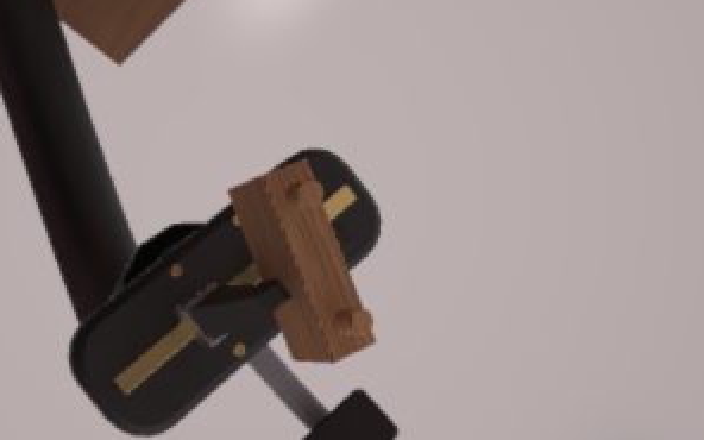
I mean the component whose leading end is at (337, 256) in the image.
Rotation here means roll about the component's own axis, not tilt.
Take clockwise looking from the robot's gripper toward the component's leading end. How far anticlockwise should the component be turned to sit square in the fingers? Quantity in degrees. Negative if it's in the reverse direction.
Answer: -17.0

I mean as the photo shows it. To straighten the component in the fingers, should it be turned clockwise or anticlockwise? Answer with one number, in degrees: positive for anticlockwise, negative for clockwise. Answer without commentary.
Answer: 17.0

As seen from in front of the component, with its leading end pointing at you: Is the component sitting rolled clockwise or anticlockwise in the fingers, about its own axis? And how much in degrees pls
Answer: Clockwise, 17.0 deg
